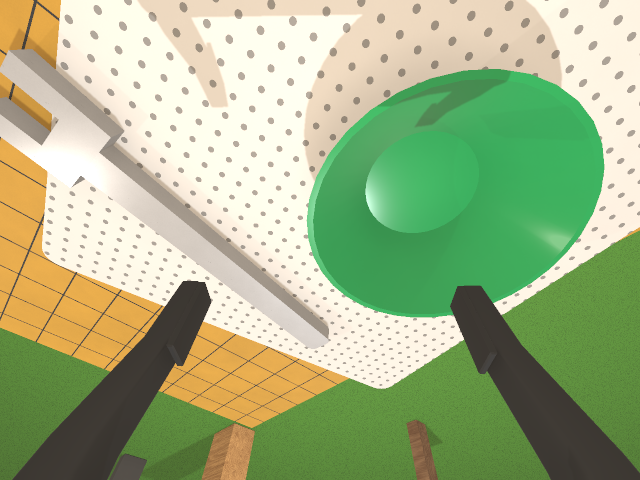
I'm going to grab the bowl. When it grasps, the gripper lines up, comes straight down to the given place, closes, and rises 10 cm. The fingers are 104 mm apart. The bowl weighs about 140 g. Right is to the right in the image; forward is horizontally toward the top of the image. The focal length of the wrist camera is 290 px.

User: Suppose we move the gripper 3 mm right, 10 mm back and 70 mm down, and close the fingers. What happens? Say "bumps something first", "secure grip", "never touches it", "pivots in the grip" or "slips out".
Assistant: pivots in the grip

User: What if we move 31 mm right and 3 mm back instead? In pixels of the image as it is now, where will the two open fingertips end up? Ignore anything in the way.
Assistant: (281, 298) and (526, 302)

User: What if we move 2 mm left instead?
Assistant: (203, 291) and (447, 295)
